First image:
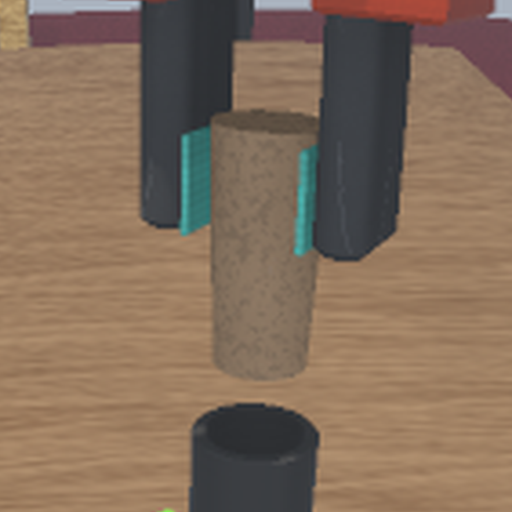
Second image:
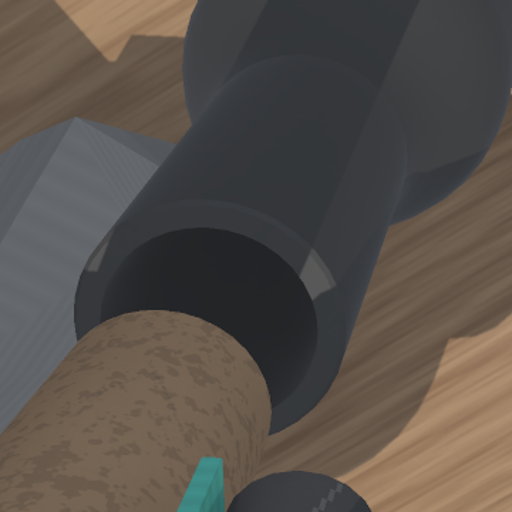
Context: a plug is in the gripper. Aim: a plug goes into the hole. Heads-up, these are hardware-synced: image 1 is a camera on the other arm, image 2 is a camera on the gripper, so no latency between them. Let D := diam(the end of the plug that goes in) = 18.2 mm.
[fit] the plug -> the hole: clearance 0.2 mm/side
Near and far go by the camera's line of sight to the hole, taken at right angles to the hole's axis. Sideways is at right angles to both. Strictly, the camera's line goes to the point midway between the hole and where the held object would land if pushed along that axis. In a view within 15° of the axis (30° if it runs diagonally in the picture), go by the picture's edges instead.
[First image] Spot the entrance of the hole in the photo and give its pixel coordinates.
(255, 430)
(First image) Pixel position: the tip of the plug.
(259, 360)
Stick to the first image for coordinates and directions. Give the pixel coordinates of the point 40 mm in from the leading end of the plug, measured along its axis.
(270, 135)
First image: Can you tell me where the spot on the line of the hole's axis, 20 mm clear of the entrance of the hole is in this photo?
(261, 328)
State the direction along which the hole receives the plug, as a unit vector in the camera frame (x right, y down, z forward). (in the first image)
[0.00, 0.87, 0.50]
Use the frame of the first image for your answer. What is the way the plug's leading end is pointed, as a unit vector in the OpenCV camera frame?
[0.00, 0.87, 0.50]
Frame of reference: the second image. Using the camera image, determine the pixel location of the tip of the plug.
(164, 406)
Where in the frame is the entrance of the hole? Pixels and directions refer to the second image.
(209, 327)
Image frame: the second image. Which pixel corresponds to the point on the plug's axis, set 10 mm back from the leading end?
(125, 476)
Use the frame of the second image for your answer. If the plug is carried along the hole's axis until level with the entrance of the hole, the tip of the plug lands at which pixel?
(208, 325)
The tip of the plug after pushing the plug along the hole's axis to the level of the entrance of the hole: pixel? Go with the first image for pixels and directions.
(255, 431)
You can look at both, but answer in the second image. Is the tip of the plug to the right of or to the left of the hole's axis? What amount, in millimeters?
0 mm
